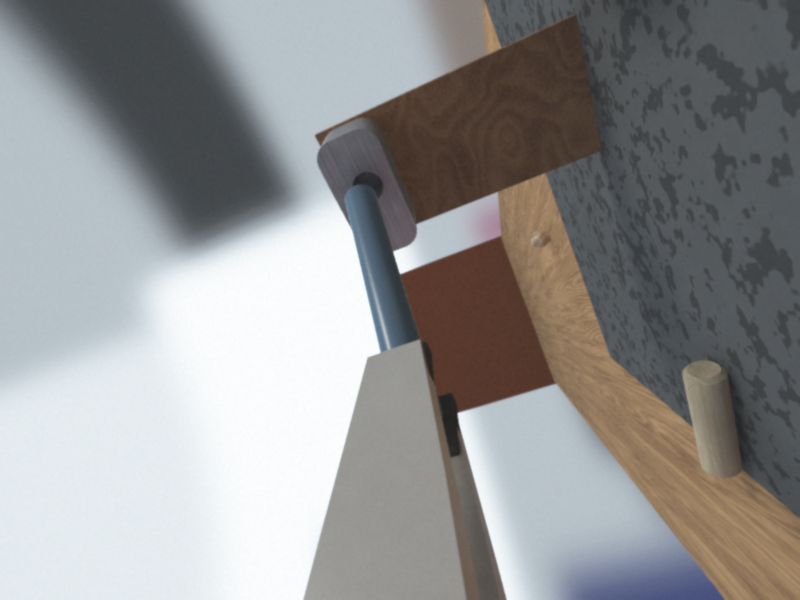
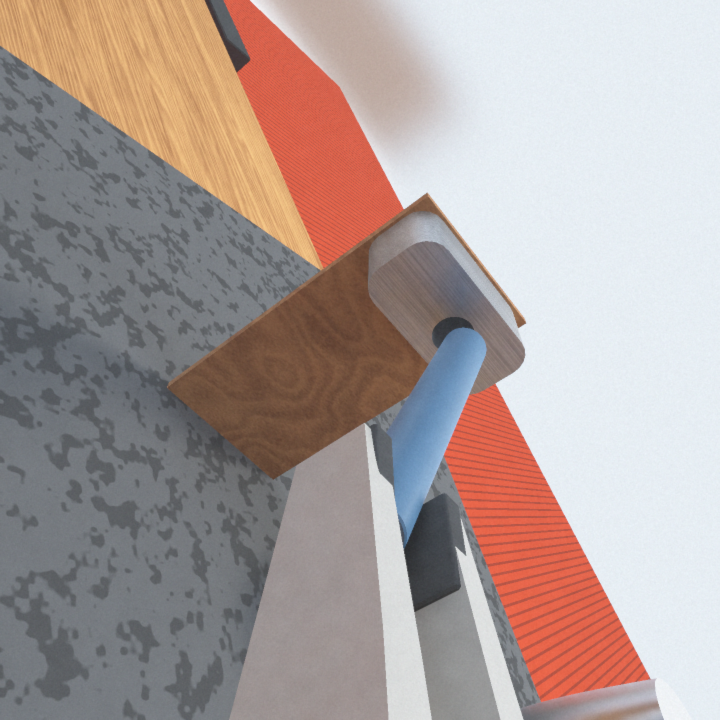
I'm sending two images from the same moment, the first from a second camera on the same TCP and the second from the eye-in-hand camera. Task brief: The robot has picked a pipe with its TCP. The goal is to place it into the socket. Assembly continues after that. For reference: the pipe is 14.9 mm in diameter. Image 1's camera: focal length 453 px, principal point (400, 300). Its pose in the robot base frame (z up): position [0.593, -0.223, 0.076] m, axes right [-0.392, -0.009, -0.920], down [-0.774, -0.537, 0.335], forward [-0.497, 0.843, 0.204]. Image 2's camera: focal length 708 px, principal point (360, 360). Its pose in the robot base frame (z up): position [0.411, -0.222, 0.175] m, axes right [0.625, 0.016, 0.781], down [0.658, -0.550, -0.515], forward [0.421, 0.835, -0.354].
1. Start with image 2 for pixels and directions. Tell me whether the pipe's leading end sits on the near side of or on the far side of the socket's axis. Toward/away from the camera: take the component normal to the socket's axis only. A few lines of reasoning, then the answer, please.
Image 2: tip at (464, 348), socket at (453, 335)
Image 1: tip at (360, 197), socket at (367, 187)
Let g be the gap along the axis, d the offset away from image 2's camera, and s the offset to the right in image 2
s ≈ 2.9 mm
In image 2 it looks 5.1 mm out along the axis: 0.53 g + 0.85 d - 0.01 s = 5.1
In image 1 it looks 5.3 mm out along the axis: 0.32 g - 0.94 d + 0.14 s = 5.3
Solving: g = 11.7 mm, d = -1.2 mm
=> Near side

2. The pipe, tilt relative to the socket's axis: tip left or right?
Right

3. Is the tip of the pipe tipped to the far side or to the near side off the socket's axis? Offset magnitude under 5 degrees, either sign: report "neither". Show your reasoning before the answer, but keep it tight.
Tip at (464, 348)
50 mm back along its center line: (435, 404)
If it were straight, that would be at (483, 444)
The difference has a component of 39.6 px to the near side
At about 2.81 px/mm, that's 39.6 / 2.81 = 14.1 mm
Its tail end leans asin(14.1 / 50) = 16° that way, so its tip points to the far side
=> Far side
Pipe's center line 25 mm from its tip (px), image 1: (369, 232)
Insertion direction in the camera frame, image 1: [-0.01, -0.54, 0.84]
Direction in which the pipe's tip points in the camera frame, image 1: [-0.22, -0.75, 0.63]
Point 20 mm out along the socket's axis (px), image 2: (458, 366)
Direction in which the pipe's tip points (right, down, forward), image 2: [0.29, -0.32, 0.90]
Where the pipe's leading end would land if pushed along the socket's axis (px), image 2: (460, 331)
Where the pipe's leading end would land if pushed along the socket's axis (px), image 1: (362, 189)
